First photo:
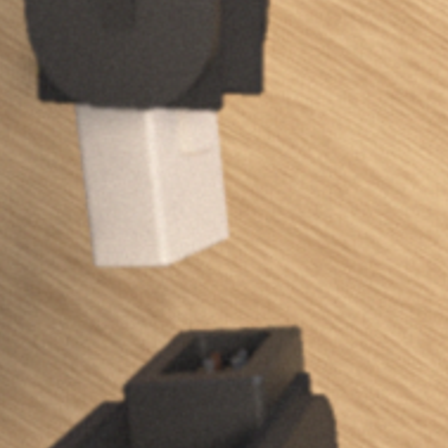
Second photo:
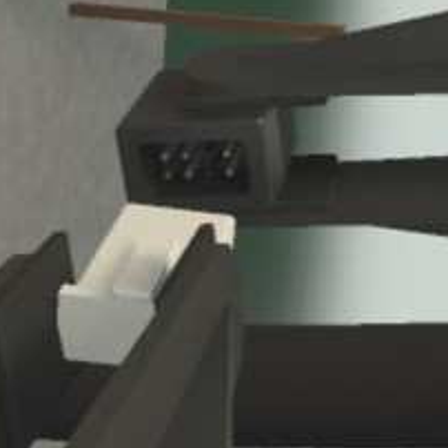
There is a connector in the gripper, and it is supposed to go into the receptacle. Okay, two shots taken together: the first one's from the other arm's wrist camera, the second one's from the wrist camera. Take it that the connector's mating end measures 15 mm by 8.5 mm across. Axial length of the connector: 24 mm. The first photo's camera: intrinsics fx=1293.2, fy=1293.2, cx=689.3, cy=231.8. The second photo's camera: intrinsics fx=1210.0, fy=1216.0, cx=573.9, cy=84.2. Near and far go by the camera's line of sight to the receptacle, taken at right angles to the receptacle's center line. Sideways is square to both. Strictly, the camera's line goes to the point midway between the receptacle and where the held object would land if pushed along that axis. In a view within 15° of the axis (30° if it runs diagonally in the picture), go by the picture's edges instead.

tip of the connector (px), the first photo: [164, 252]
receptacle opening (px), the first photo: [217, 352]
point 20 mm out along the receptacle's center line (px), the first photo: [200, 177]
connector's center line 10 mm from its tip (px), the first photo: [154, 163]
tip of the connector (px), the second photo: [178, 236]
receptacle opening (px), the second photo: [194, 169]
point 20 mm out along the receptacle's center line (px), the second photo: [159, 233]
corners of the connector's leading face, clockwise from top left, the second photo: [123, 201], [235, 215], [231, 269], [121, 256]
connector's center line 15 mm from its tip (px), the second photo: [149, 292]
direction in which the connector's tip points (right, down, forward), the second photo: [-0.06, -0.36, 0.93]
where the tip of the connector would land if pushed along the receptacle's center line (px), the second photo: [197, 198]
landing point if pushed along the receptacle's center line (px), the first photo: [175, 353]
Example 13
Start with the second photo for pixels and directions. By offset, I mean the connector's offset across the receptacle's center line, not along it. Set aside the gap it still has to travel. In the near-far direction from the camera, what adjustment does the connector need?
Move it nearer the camera.
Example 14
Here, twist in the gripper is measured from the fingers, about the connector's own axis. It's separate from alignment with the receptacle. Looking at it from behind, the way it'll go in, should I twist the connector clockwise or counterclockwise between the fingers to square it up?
counterclockwise
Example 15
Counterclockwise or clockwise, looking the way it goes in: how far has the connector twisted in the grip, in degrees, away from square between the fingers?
clockwise, 12 degrees
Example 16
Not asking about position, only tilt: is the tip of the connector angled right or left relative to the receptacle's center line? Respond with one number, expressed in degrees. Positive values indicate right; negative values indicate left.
0
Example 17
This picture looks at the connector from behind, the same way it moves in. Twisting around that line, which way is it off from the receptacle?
Clockwise.
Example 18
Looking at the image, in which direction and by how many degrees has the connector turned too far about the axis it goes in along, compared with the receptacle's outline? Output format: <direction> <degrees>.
clockwise 12
